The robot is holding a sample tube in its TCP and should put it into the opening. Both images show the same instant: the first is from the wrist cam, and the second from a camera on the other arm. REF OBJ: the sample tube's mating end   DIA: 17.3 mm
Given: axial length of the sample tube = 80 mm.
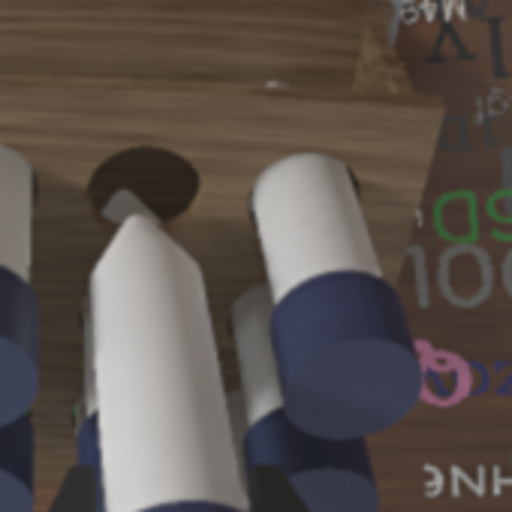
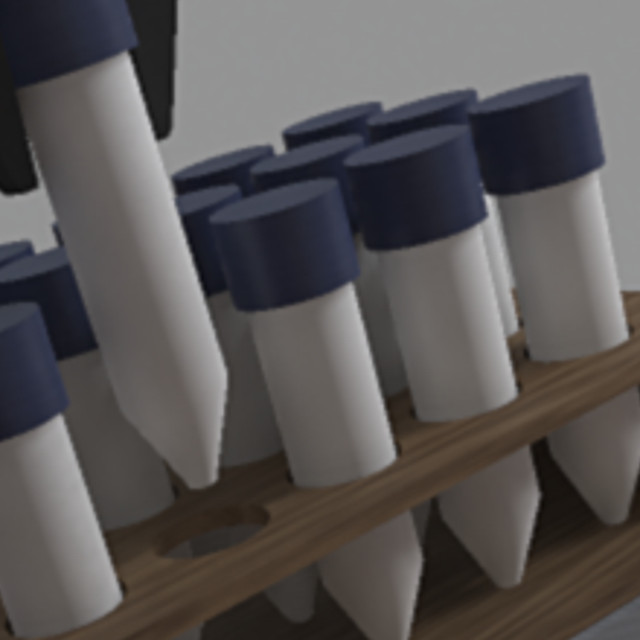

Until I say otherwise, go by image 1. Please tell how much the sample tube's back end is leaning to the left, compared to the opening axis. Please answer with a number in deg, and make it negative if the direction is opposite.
-2
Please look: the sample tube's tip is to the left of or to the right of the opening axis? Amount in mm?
left, 1.6 mm
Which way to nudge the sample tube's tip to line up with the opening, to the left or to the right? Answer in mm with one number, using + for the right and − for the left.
+1.6
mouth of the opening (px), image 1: (144,194)
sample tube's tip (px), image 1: (137,225)
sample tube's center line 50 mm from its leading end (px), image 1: (168,456)
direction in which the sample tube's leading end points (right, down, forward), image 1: [-0.03, -0.65, 0.76]
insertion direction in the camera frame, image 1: [0.00, -0.67, 0.74]
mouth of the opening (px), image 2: (210,531)
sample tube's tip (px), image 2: (202,482)
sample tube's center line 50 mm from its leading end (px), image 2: (103,176)
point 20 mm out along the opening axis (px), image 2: (175,415)
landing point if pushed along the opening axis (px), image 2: (216,526)
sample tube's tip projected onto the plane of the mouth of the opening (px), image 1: (135,197)
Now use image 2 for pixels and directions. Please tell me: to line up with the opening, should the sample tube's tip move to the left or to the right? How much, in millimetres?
left, 1.1 mm
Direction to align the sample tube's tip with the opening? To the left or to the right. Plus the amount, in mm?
left, 1.1 mm
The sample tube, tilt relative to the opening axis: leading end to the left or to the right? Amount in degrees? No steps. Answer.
right, 1°
